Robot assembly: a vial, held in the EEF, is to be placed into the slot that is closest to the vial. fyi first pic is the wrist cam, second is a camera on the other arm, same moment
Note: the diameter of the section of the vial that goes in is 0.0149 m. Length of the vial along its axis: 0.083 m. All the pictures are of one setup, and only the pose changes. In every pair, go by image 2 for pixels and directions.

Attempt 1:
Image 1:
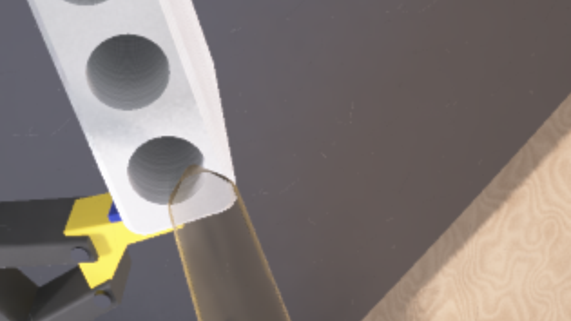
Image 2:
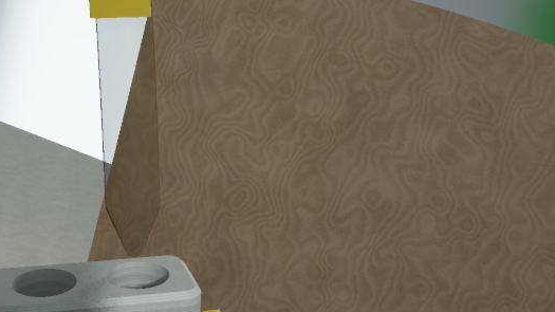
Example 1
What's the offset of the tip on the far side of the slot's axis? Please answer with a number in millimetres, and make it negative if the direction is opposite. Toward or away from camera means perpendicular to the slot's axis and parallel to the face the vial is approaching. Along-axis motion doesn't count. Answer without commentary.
5.7
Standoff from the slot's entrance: 3.4 mm

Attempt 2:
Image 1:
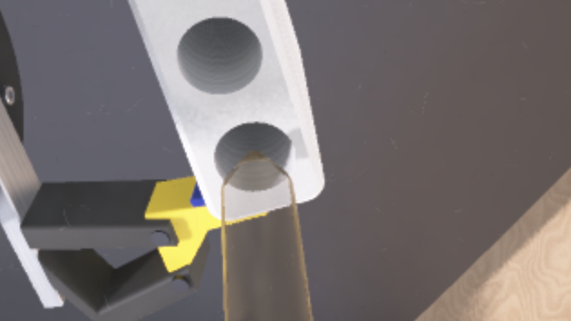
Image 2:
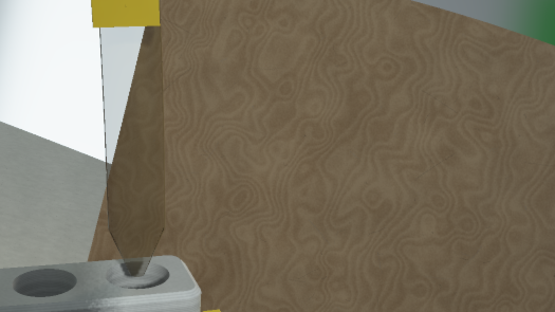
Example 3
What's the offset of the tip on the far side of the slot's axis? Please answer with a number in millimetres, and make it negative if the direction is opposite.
0.0
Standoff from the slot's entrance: 0.1 mm

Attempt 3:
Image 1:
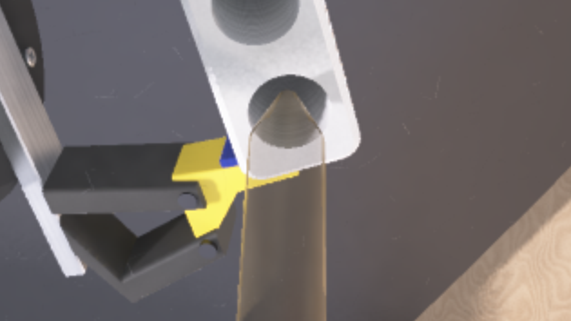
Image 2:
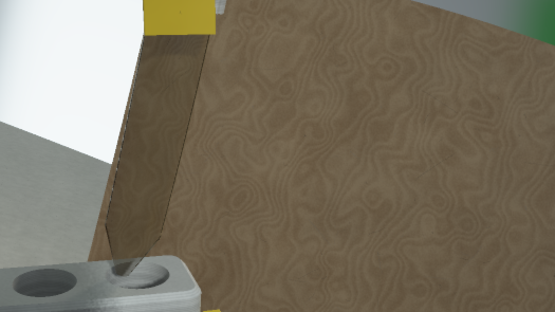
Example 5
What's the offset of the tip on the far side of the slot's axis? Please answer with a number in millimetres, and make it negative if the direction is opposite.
0.1
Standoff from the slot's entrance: 0.6 mm

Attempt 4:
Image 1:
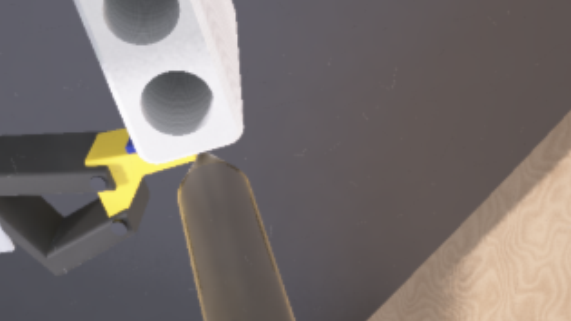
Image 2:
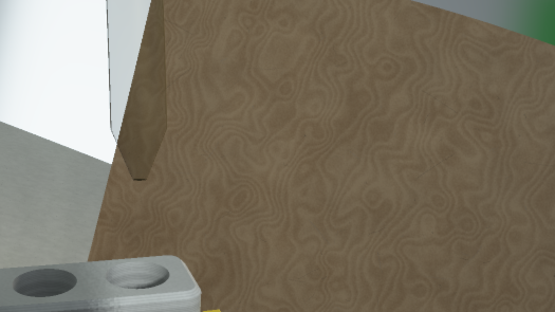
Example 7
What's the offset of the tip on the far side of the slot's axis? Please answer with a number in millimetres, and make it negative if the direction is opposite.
6.3
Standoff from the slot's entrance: 24.5 mm

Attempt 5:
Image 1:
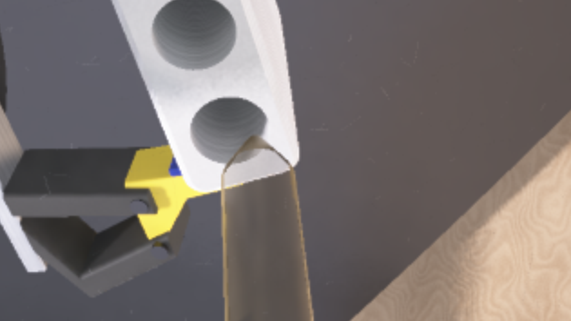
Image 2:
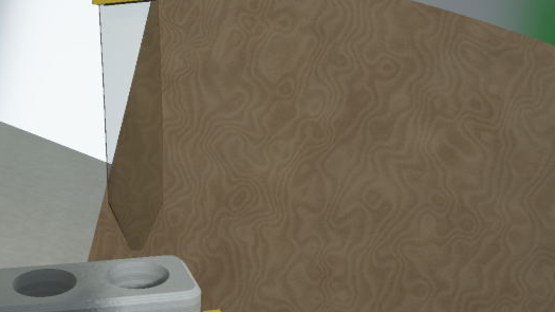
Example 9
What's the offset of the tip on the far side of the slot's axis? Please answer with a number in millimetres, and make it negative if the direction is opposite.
5.3
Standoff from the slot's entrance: 5.6 mm
